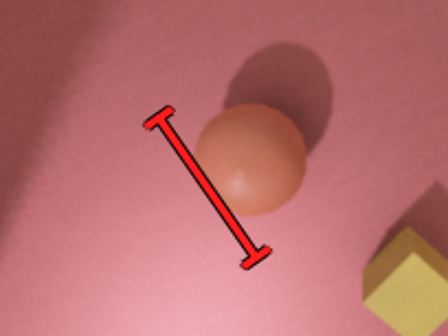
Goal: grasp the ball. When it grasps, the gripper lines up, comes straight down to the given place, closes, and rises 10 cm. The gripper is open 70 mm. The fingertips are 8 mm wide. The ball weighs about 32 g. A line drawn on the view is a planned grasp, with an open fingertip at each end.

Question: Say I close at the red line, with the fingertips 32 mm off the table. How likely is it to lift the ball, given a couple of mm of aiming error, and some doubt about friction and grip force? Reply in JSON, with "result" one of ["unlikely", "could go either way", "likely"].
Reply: {"result": "unlikely"}
